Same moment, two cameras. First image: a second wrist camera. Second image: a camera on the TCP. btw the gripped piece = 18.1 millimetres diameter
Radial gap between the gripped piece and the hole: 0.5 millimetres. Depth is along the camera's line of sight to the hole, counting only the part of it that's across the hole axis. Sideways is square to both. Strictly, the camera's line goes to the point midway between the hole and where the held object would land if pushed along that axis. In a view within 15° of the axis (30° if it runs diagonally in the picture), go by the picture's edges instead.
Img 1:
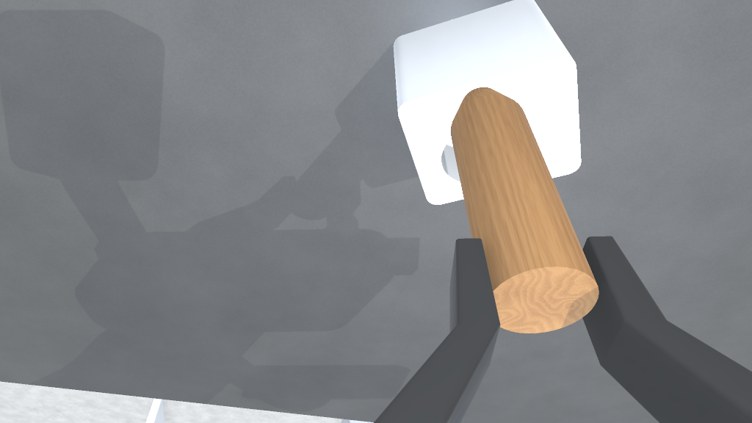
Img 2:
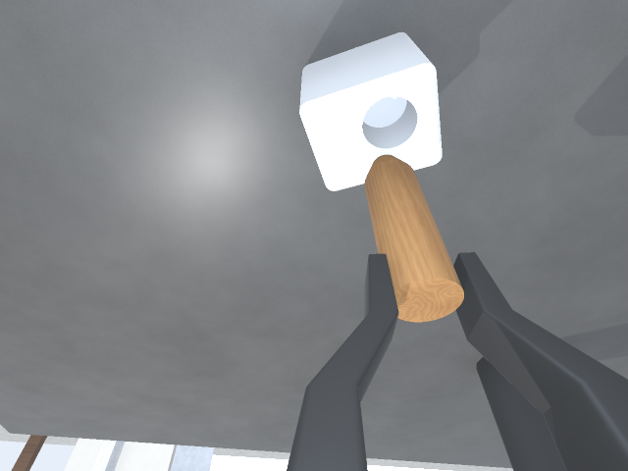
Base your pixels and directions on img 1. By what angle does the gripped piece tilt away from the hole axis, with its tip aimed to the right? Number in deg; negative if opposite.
0.0
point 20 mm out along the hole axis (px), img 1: [486, 204]
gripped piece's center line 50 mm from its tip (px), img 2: [414, 263]
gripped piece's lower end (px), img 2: [385, 166]
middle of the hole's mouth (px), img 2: [389, 123]
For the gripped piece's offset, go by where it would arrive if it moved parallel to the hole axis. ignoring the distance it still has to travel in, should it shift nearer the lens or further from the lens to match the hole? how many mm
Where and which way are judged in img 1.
further from the lens, 16 mm
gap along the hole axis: 0 mm
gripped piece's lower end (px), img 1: [480, 104]
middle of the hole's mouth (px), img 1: [475, 157]
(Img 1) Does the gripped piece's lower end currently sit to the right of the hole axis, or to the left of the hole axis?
right
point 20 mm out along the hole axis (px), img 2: [400, 152]
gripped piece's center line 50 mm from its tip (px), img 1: [524, 246]
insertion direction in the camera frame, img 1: [0.00, -0.68, 0.73]
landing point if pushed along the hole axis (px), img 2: [384, 166]
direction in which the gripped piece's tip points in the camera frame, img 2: [0.00, -0.68, 0.73]
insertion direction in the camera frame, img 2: [0.00, -0.68, 0.73]
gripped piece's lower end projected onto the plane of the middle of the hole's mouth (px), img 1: [480, 104]
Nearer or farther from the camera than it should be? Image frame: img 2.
farther
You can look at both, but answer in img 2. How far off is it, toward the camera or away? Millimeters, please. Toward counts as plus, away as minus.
-16 mm
